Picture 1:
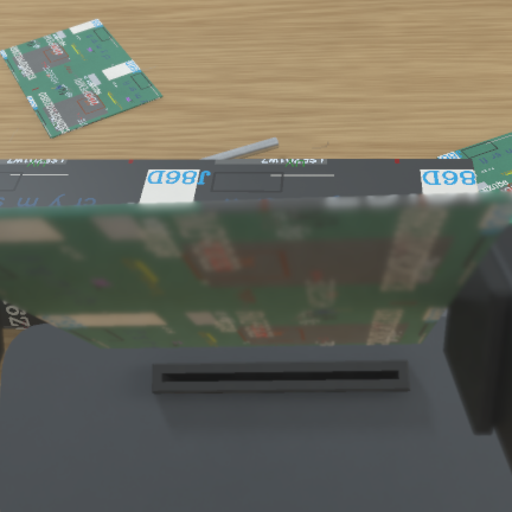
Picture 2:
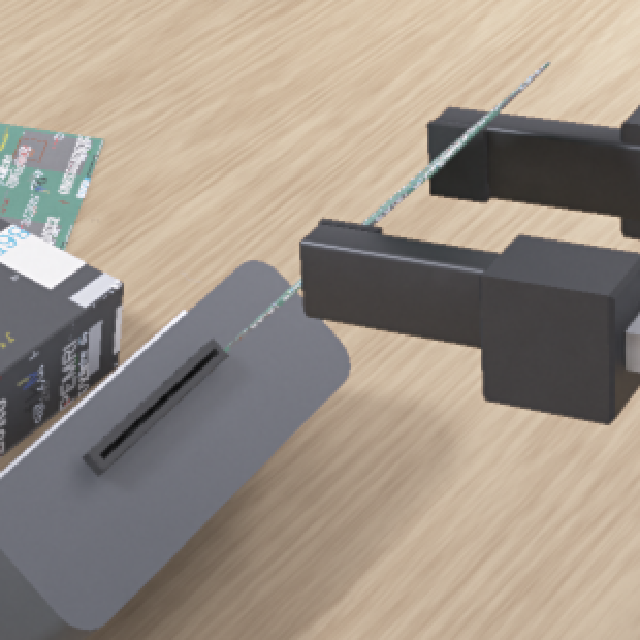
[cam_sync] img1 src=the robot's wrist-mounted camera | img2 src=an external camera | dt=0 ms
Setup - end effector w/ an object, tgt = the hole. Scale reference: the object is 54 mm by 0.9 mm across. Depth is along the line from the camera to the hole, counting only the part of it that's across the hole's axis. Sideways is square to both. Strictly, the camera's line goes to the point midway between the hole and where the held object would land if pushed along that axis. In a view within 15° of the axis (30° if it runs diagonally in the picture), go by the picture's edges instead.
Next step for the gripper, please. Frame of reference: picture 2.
It's lined up and straight, so slide it straight in.
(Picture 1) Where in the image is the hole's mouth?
(278, 376)
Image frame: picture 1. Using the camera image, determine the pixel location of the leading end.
(258, 343)
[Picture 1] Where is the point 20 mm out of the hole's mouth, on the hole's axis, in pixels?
(273, 368)
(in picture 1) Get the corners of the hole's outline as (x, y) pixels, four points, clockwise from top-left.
(163, 373), (396, 370), (397, 379), (163, 381)
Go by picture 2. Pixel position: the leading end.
(283, 296)
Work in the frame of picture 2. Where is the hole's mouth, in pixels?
(160, 402)
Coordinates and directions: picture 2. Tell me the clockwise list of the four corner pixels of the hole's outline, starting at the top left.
(99, 453), (213, 348), (218, 353), (104, 459)
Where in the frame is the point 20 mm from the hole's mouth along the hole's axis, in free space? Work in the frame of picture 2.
(199, 369)
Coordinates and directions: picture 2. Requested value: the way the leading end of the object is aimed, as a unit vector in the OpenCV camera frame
[-0.46, 0.48, 0.74]
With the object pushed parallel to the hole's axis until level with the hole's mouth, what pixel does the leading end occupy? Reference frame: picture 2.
(159, 400)
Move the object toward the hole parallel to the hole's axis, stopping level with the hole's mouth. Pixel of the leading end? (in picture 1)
(278, 374)
